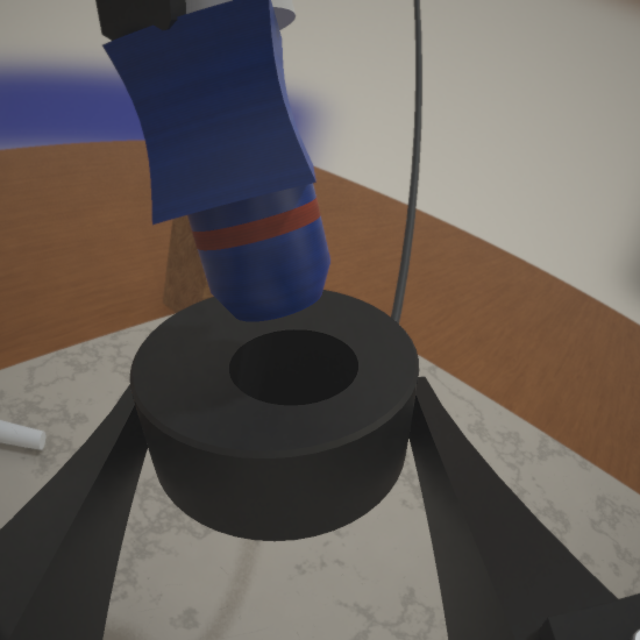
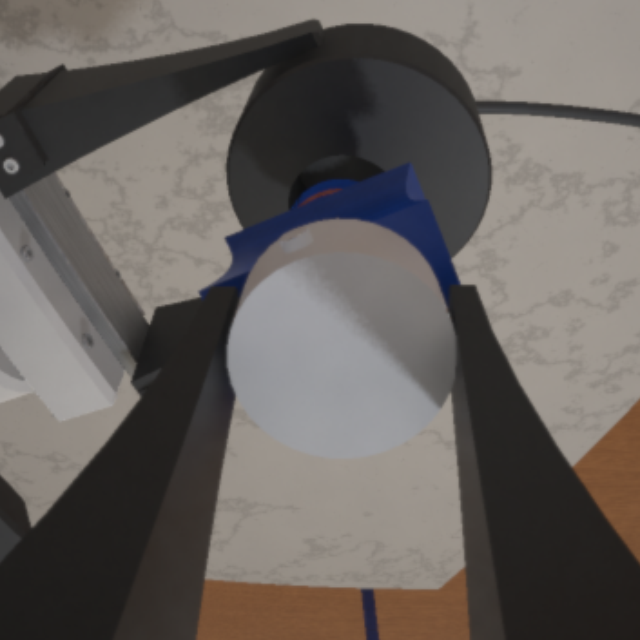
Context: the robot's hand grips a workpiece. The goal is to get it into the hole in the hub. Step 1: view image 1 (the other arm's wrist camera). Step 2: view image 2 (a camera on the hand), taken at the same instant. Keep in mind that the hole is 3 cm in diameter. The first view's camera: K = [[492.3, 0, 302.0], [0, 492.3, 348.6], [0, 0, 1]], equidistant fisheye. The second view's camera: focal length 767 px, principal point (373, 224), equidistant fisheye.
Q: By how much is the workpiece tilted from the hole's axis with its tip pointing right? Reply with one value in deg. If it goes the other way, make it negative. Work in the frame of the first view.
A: 12
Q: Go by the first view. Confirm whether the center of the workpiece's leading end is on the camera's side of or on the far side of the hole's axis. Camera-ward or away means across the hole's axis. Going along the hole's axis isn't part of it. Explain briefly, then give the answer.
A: The first view: tip at (277, 302), hole at (293, 363)
The second view: tip at (340, 225), hole at (344, 206)
Let g be the gap along the axis, d the offset away from the first view's camera, and s the offset to the right in the first view
s ≈ -3.0 mm
In the first view it looks 13.4 mm out along the axis: 0.82 g + 0.58 d + 0.01 s = 13.4
In the second view it looks -0.4 mm across the axis (right is positive): 0.86 d + 0.5 s = -0.4
Solving: g = 15.5 mm, d = 1.3 mm
Final answer: far side
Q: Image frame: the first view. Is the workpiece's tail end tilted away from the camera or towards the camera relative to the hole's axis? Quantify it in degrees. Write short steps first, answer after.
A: If it were straight, the workpiece would be seen about 62° from end-on
It's seen about 72° from end-on
Its tail end leans 72 - 62 = 10° away from the camera, so its tip points towards the camera
Final answer: 10 degrees away
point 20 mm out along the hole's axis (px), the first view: (290, 285)
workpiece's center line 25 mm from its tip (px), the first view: (247, 189)
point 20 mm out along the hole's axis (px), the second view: (340, 246)
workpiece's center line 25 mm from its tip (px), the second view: (341, 257)
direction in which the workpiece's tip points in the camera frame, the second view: [-0.04, -0.28, 0.96]
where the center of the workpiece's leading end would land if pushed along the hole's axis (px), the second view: (343, 195)
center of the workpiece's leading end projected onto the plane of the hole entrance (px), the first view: (280, 360)
